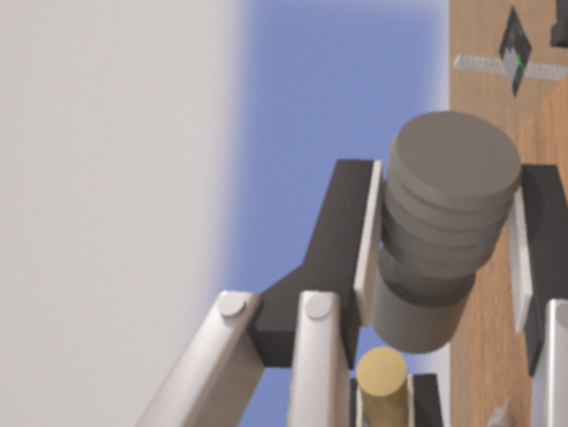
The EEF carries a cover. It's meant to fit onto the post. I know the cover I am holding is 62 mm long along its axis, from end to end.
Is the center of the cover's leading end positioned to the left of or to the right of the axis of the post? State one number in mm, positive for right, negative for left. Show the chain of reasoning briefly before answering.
Leading end at (414,312), post at (381,370)
Gap along the axis ≈ 32.7 mm
Pushed straight on, it lands at (416,366)
Its miss has a component of 35.3 px right
Scale that way ≈ 3.11 px/mm
Offset = 35.3 / 3.11 = 11.4 mm
Answer: 11.4
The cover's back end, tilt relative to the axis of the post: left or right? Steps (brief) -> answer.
Leading end at (414,312)
50 mm back along its center line: (448,189)
If it were straight, that would be at (409,191)
The difference has a component of 39.0 px right
At about 4.48 px/mm, that's 39.0 / 4.48 = 8.7 mm
Its back end leans asin(8.7 / 50) = 10° that way, so its leading end points left
Answer: right
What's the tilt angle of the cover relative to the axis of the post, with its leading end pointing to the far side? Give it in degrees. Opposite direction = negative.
0
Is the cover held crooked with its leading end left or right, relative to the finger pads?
left
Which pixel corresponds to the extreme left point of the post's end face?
(356,373)
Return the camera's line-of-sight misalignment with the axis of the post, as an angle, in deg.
26
